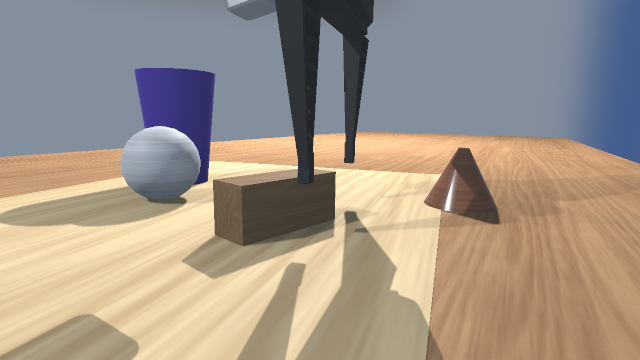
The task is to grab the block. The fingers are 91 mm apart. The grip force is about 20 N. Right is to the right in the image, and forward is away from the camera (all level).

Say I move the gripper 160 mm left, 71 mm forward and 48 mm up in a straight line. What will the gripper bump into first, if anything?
The cup
